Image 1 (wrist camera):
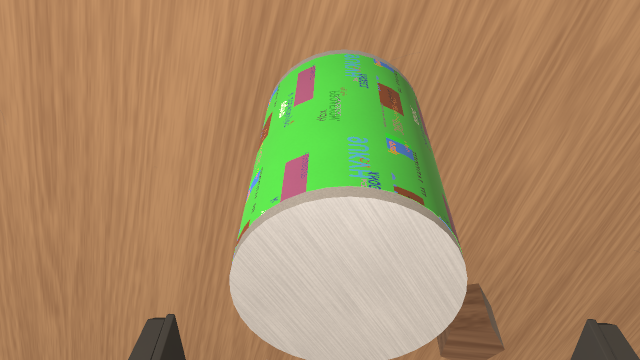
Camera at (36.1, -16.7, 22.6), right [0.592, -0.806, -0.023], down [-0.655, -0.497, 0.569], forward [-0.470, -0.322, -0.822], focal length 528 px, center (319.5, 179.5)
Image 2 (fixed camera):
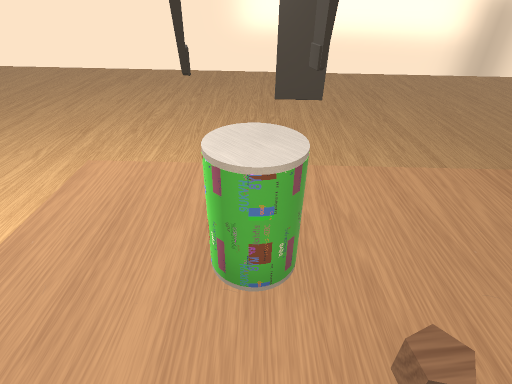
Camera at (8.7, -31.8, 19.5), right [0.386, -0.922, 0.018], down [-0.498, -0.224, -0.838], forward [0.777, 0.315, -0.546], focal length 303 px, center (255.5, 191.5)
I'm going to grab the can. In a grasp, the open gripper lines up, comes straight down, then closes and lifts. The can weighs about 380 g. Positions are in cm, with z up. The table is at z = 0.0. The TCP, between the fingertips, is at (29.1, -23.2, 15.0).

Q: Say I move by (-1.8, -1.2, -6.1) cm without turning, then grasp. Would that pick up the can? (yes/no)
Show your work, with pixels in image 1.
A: Open fingertips: (229, 232) and (485, 234)
Their height above the table: 8.9 cm
Way in: clear.
The fingers overlap it by 2.1 cm from their tips.
Width at the pads: 7.3 cm
Once gripped, the pads press on it head-on.
Weight: about 380 g
Center of mass: (344, 189), 0.6 cm horizontally from the middle of where it's gripped
The pads can hold that.
Answer: yes

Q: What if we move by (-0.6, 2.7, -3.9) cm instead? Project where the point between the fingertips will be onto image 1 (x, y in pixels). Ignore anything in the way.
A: (277, 192)
